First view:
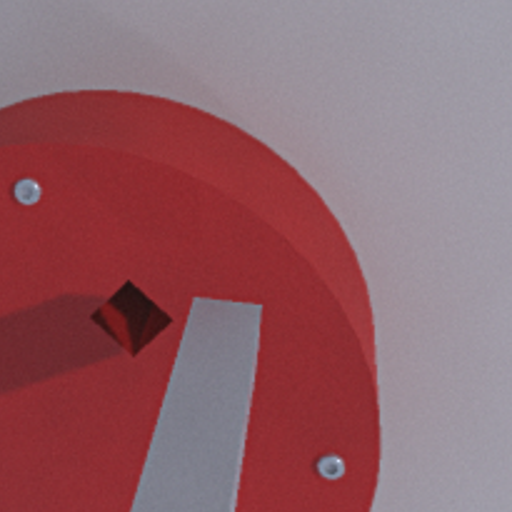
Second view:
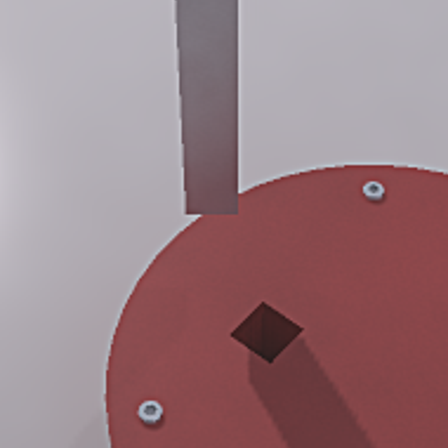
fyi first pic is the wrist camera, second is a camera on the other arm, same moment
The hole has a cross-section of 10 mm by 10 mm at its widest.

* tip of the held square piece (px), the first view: [225, 331]
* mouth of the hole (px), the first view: [131, 318]
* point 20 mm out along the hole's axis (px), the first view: [106, 379]
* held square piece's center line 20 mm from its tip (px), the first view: [209, 405]
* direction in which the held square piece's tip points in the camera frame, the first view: [0.22, -0.33, 0.92]
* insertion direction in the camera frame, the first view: [0.22, -0.33, 0.92]
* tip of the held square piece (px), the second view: [212, 194]
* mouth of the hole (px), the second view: [266, 331]
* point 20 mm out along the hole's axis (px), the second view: [268, 267]
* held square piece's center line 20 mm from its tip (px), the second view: [210, 118]
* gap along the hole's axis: 19.8 mm
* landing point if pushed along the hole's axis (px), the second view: [213, 260]
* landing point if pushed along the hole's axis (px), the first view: [238, 273]
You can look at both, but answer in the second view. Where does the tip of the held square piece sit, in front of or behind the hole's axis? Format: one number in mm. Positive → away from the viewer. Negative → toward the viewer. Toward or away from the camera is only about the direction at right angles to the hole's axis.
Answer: 16.7
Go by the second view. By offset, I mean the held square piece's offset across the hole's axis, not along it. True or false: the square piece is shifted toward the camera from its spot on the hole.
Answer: False
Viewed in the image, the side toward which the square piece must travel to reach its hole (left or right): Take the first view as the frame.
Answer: Left
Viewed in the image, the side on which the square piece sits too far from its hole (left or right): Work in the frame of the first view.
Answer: Right
